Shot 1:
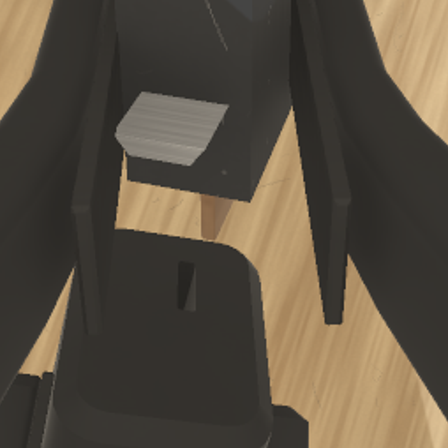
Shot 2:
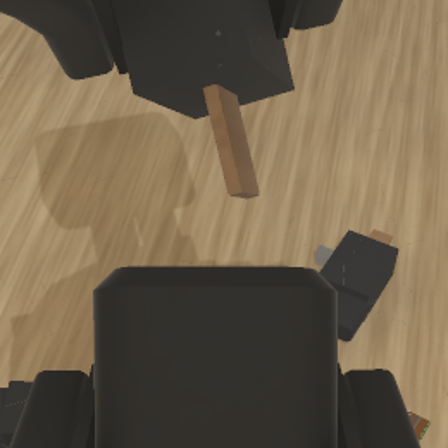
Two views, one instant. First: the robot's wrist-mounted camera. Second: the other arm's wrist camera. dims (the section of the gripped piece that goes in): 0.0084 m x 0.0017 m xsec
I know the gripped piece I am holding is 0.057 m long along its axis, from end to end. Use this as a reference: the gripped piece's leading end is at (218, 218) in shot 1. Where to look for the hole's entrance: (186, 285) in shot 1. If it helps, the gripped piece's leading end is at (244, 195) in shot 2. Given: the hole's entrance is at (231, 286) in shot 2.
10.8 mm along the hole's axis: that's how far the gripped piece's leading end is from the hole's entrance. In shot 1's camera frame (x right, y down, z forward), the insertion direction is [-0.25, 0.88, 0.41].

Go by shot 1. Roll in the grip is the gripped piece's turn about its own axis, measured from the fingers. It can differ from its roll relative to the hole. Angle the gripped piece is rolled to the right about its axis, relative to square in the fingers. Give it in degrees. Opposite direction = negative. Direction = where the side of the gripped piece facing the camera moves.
-18
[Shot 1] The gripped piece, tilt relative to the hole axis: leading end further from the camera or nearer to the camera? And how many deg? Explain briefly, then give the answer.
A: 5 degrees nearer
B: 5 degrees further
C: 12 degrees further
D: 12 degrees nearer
If it were straight, the gripped piece would be seen about 55° from end-on
It's seen about 50° from end-on
Its tail end leans 55 - 50 = 5° nearer to the camera, so its leading end points further from the camera
Answer: B
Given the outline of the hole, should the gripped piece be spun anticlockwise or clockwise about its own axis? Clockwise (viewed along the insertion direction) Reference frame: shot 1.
anticlockwise
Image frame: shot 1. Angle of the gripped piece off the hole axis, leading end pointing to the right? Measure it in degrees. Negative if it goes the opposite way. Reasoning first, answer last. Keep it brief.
Leading end at (218, 218)
20 mm back along its center line: (217, 77)
If it were straight, that would be at (258, 75)
The difference has a component of 39.0 px to the left
At about 9.0 px/mm, that's 39.0 / 9.0 = 4.3 mm
Its tail end leans asin(4.3 / 20) = 12° that way, so its leading end points to the right
Answer: 12
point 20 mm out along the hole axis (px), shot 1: (222, 152)
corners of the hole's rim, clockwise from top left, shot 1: (178, 260), (196, 263), (196, 311), (177, 309)
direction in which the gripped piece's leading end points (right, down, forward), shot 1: [-0.03, 0.87, 0.50]
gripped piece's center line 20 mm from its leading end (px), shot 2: (204, 23)
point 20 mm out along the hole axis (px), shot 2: (230, 116)
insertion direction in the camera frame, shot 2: [0.00, 1.00, 0.04]
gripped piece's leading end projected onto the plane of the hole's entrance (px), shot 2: (245, 287)
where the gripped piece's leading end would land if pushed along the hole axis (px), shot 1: (199, 287)
